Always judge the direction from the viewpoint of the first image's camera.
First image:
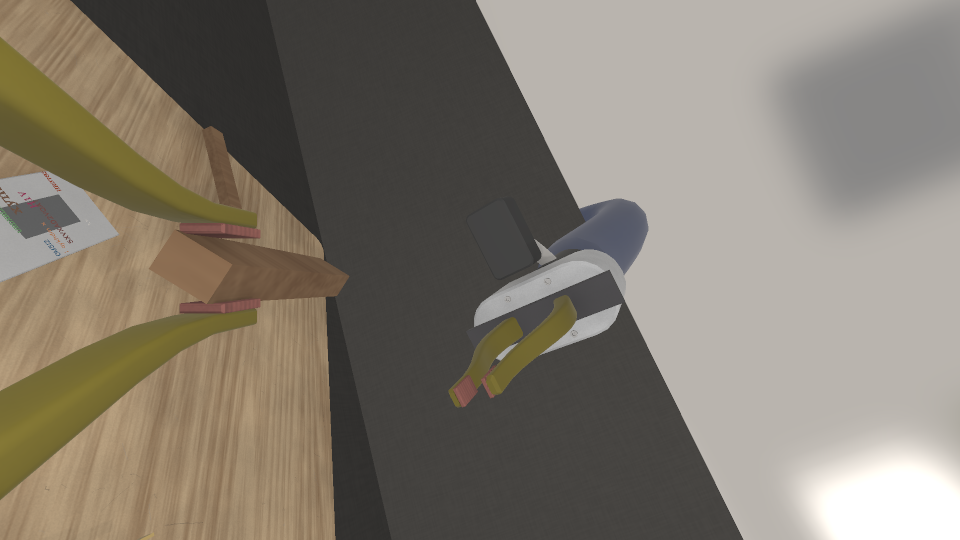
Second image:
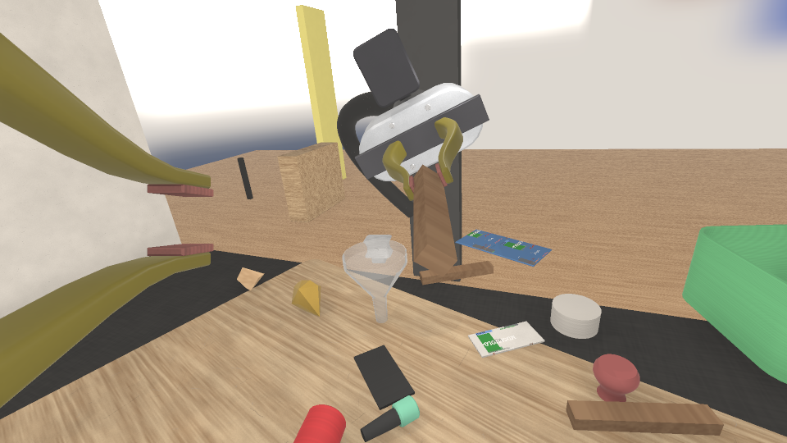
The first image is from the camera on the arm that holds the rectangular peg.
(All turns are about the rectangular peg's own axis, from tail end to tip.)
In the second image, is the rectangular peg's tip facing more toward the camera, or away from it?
Toward
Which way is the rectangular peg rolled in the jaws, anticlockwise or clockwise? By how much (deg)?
31 degrees clockwise
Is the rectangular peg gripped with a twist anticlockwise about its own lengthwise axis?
No
